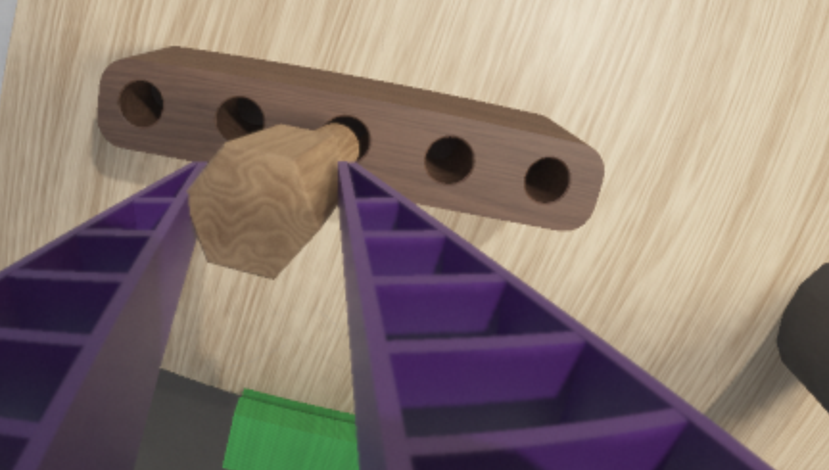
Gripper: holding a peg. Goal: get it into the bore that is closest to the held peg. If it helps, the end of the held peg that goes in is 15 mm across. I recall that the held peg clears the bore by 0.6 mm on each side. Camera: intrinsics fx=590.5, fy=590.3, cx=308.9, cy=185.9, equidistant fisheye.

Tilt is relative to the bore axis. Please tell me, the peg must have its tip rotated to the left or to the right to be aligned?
To the left.
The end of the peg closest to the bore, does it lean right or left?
It leans right.
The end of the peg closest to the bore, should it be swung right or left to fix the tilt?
It should be swung left.
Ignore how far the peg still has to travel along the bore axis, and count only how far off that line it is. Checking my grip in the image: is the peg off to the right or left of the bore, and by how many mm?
Left, 2.4 mm
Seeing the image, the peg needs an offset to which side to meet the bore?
The right
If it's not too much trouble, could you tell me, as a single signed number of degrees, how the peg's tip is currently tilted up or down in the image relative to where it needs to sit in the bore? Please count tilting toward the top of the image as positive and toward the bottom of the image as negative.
-7°
